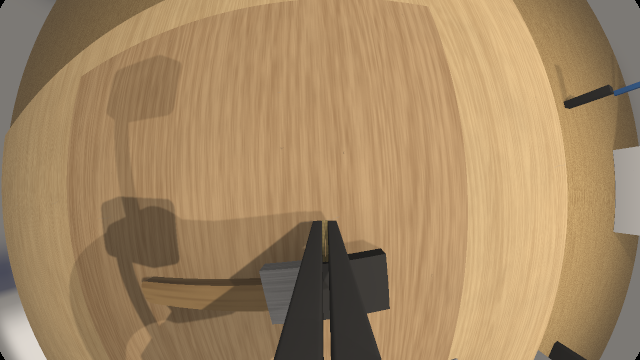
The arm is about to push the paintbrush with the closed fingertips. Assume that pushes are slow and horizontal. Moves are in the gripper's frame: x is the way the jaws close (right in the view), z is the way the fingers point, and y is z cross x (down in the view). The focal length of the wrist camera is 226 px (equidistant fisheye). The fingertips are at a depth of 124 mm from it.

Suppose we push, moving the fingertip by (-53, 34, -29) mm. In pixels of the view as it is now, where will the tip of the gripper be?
(241, 292)

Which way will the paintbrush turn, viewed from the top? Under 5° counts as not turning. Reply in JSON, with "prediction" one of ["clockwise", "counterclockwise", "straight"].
{"prediction": "straight"}
